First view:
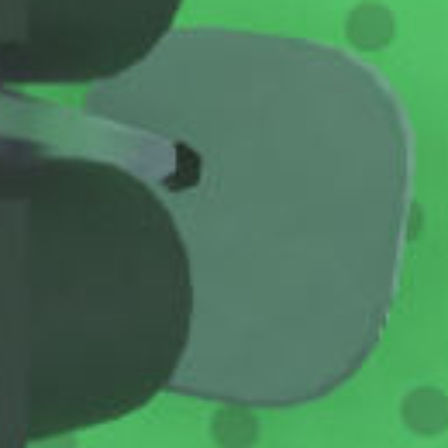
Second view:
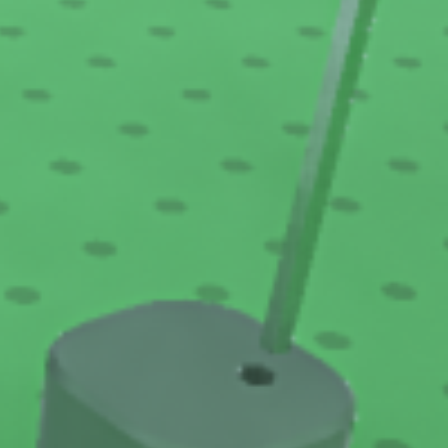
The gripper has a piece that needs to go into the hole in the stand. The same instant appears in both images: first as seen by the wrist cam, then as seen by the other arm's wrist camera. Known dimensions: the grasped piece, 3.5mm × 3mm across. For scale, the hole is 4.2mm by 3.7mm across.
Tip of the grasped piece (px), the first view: [156, 158]
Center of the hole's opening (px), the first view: [177, 167]
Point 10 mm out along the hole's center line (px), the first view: [151, 175]
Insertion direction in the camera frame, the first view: [0.27, -0.03, 0.96]
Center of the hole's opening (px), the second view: [256, 374]
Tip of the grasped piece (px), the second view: [274, 346]
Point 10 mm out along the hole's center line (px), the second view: [272, 286]
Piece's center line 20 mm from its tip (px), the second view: [317, 170]
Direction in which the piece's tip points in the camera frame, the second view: [-0.07, 0.75, 0.65]
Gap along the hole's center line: 3.3 mm
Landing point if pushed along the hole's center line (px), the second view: [269, 375]
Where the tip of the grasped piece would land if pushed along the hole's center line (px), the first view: [164, 156]

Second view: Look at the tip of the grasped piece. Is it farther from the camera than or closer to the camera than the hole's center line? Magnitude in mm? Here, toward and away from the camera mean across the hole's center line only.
0.4 mm farther

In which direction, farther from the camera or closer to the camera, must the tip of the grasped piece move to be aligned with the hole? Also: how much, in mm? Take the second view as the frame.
0.4 mm closer

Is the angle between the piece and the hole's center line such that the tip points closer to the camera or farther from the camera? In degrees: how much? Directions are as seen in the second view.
5 degrees farther

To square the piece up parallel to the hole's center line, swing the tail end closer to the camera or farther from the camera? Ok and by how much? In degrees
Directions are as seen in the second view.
5 degrees farther

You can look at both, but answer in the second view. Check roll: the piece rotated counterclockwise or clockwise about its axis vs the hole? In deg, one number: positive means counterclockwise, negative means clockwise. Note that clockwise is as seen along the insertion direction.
+9

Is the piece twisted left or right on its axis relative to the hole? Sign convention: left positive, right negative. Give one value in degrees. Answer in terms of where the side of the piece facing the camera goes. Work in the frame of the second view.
-9

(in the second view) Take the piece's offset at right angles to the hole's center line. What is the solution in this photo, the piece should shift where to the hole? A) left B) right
A

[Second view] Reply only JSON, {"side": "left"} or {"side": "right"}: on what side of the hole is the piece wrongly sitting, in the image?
{"side": "right"}

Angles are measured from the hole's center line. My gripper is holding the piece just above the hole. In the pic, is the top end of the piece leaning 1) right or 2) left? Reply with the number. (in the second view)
1

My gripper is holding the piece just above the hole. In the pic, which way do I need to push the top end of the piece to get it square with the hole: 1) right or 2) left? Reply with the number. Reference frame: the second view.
2

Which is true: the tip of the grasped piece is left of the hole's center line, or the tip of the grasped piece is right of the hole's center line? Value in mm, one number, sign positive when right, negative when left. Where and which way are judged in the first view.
-1.0

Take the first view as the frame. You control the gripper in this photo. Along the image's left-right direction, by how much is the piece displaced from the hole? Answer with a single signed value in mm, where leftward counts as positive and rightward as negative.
+1.0 mm
